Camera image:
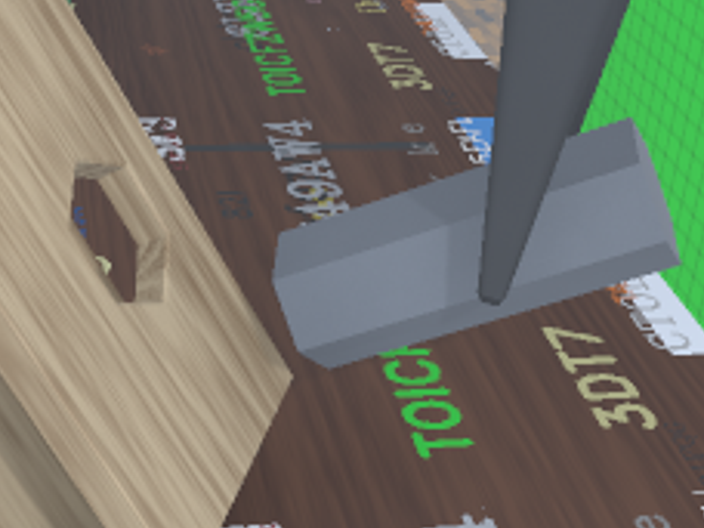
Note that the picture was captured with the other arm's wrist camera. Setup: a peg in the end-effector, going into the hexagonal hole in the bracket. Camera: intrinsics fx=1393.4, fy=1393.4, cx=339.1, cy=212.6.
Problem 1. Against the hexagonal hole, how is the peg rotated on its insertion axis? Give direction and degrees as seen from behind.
Clockwise 15°

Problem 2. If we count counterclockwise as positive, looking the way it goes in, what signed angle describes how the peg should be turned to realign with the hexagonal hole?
15°

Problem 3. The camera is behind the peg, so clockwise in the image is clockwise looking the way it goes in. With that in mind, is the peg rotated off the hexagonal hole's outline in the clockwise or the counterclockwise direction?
It's rotated off in the clockwise direction.

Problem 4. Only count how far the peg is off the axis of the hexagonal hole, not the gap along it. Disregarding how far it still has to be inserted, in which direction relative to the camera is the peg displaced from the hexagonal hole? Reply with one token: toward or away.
away

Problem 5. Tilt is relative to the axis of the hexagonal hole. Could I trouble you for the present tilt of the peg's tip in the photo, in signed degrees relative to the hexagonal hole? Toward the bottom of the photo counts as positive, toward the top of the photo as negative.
-3°

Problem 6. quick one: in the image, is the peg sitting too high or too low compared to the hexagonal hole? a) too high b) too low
b

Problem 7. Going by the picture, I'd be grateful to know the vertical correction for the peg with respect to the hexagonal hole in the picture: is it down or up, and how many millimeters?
Up, 25.1 mm

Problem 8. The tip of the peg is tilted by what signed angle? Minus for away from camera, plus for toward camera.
+6°

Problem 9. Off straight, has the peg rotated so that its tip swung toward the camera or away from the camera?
Toward the camera
